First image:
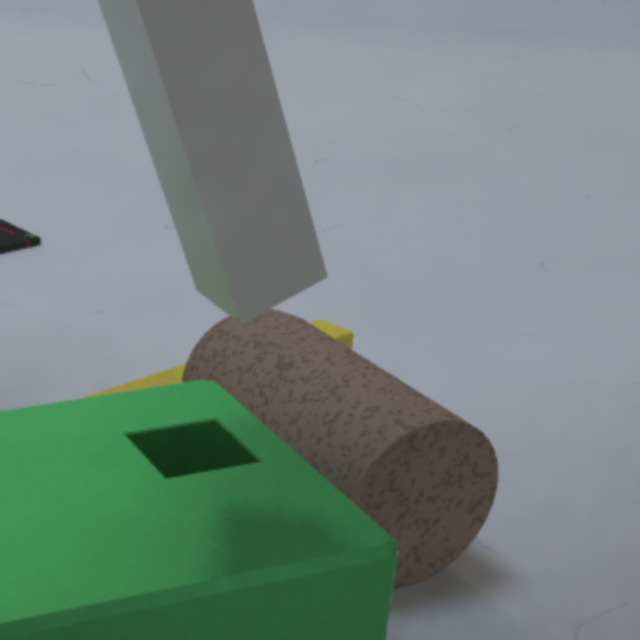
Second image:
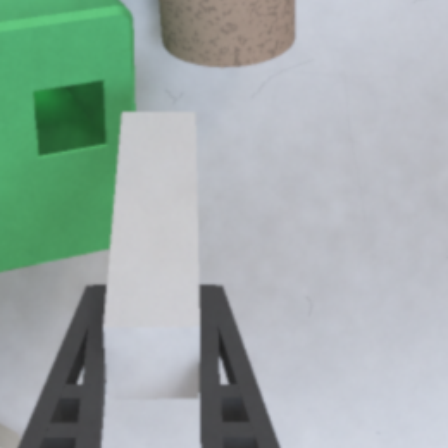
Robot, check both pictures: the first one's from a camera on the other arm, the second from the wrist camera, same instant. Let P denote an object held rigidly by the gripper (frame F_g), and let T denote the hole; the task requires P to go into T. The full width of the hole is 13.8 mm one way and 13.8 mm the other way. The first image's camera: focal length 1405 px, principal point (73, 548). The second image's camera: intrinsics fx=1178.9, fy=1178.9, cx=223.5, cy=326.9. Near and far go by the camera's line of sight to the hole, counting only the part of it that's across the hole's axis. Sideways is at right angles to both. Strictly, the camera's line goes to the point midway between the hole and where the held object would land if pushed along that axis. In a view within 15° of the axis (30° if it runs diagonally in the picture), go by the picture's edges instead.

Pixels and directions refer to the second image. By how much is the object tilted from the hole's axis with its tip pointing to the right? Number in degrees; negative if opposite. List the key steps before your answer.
Tip at (159, 144)
50 mm back along its center line: (154, 310)
If it were straight, that would be at (277, 295)
The difference has a component of 107.5 px to the left
At about 6.69 px/mm, that's 107.5 / 6.69 = 16.1 mm
Its back end leans asin(16.1 / 50) = 19° that way, so its tip points to the right
Answer: 19
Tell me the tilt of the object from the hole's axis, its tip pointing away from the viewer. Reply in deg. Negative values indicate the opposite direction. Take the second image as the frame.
11
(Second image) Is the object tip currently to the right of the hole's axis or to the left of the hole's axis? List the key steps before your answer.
Tip at (159, 144), hole at (71, 119)
Gap along the axis ≈ 20.7 mm
Pushed straight in, it lands at (121, 95)
Its miss has a component of 54.4 px to the right
Scale that way ≈ 5.17 px/mm
Offset = 54.4 / 5.17 = 10.5 mm
Answer: right
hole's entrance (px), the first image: (192, 446)
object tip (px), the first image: (260, 284)
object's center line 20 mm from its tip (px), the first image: (218, 147)
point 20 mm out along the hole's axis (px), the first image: (200, 307)
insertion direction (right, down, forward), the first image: [-0.01, 0.86, 0.51]
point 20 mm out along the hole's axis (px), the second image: (104, 168)
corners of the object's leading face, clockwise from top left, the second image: (122, 111), (195, 112), (195, 175), (124, 175)
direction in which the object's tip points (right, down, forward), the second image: [-0.03, -0.61, 0.79]
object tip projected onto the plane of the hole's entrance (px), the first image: (249, 425)
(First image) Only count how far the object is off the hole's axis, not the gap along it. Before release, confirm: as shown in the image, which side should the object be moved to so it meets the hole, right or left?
Left
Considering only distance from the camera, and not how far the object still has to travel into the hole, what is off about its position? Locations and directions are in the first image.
It is too far from the camera
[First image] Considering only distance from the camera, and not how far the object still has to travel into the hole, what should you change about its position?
Move it closer to the camera
